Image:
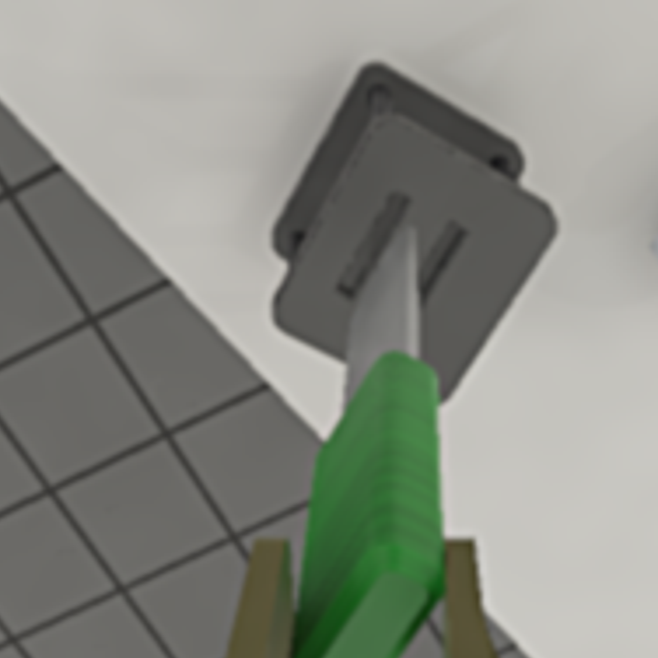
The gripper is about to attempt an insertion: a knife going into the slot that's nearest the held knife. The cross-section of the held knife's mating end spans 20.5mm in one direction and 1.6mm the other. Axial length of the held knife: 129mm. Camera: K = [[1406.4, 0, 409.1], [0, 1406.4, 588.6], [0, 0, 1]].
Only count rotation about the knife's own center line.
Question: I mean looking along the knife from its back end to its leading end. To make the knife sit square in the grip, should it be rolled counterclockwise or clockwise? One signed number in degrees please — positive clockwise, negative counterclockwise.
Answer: -31
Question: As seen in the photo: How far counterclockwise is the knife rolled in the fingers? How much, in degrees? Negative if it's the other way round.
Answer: -31
